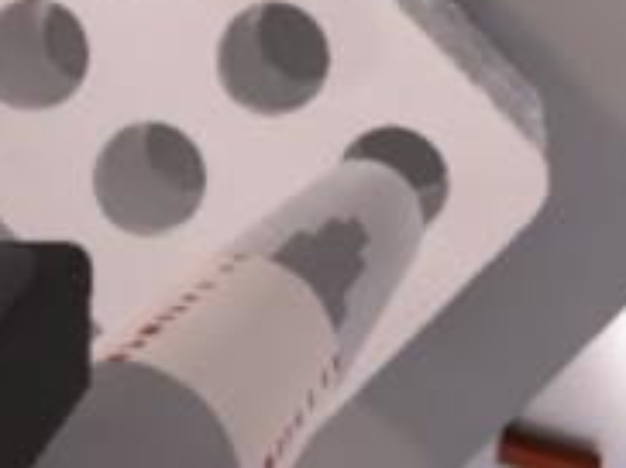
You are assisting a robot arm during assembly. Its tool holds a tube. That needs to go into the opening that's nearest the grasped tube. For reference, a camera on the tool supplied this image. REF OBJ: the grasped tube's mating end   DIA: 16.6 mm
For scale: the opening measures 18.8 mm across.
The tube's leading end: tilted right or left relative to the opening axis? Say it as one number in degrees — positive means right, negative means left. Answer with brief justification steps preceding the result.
Leading end at [361, 224]
50 mm back along its center line: [262, 332]
If it were straight, that would be at [289, 383]
The difference has a component of 27.7 px left
At about 11.09 px/mm, that's 27.7 / 11.09 = 2.5 mm
Its back end leans asin(2.5 / 50) = 3° that way, so its leading end points right
Answer: 3

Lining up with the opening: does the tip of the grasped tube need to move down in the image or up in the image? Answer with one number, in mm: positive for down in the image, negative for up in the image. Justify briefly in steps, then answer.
Leading end at [361, 224], opening at [391, 184]
Gap along the axis ≈ 42.6 mm
Pushed straight in, it lands at [394, 149]
Its miss has a component of 34.7 px up in the image
Scale that way ≈ 6.19 px/mm
Offset = 34.7 / 6.19 = 5.6 mm
Answer: 5.6

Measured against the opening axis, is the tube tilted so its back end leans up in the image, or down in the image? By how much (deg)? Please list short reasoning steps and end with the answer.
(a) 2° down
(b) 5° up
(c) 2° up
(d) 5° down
Leading end at [361, 224]
50 mm back along its center line: [262, 332]
If it were straight, that would be at [289, 383]
The difference has a component of 50.0 px up in the image
At about 11.37 px/mm, that's 50.0 / 11.37 = 4.4 mm
Its back end leans asin(4.4 / 50) = 5° that way, so its leading end points down in the image
Answer: b
